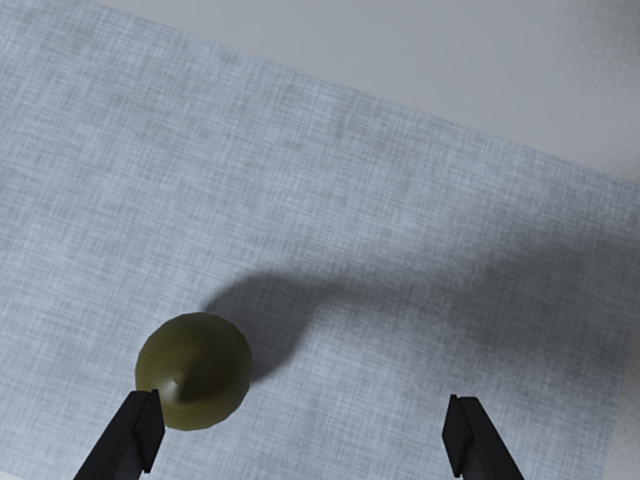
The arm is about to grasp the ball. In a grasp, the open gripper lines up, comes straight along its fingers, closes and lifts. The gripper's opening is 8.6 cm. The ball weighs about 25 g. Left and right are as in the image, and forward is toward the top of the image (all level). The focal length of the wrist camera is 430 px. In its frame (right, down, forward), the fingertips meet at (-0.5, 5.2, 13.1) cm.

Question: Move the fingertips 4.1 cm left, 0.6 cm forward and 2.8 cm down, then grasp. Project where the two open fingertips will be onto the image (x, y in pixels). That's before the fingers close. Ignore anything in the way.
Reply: (75, 374) and (310, 379)

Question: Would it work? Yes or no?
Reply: Yes

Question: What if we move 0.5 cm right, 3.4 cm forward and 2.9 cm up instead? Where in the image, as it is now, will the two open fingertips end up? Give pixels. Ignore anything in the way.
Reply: (152, 293) and (497, 302)
